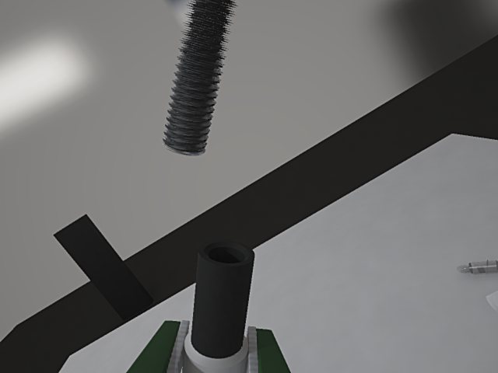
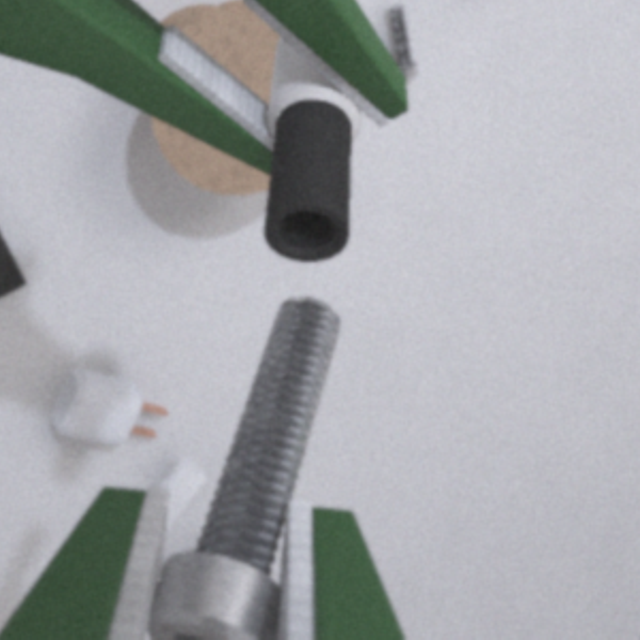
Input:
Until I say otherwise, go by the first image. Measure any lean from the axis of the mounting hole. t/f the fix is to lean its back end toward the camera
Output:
false
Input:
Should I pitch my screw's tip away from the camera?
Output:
No.
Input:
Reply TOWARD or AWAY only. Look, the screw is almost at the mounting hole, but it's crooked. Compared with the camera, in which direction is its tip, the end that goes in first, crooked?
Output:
AWAY
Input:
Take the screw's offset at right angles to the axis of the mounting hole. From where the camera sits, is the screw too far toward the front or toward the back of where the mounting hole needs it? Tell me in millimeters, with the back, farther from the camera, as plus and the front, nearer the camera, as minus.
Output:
-8 mm
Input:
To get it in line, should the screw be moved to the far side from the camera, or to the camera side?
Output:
To the far side from the camera, 8 mm.
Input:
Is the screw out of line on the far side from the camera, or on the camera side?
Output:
On the camera side, 8 mm.
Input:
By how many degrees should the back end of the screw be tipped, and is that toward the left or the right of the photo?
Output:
7.6°, toward the left.
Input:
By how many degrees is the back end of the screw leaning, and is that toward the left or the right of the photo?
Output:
7.6°, toward the right.
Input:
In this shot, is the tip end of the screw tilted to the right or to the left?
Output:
It's tilted to the left.
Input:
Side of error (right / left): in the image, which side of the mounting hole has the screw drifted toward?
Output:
Left
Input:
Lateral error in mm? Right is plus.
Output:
-11 mm
